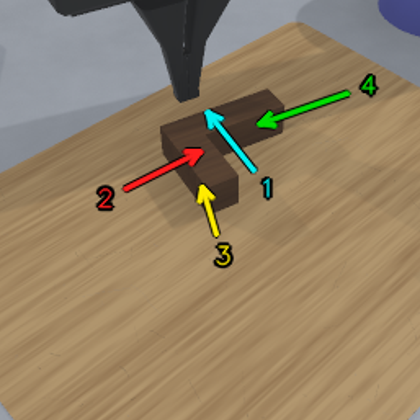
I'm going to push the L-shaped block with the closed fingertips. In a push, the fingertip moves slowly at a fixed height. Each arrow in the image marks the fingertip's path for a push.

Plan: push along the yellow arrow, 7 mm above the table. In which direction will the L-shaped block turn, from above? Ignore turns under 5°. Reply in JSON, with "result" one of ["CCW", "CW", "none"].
{"result": "CW"}
